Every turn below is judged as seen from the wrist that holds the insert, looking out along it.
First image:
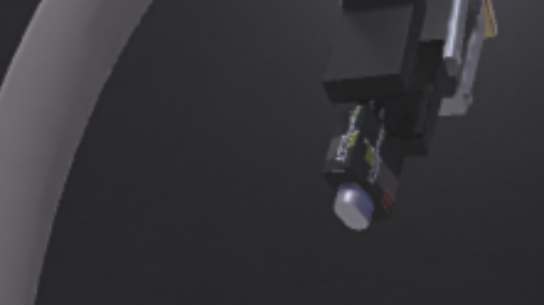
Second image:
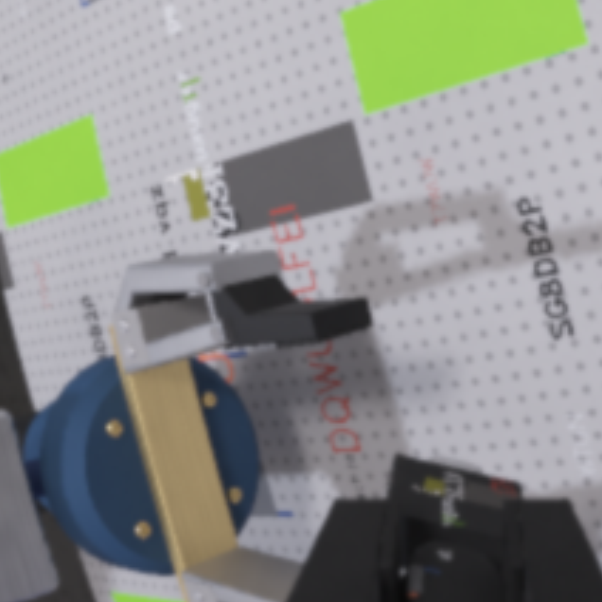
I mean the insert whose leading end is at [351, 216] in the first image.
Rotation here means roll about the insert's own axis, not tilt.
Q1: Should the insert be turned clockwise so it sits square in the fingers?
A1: no
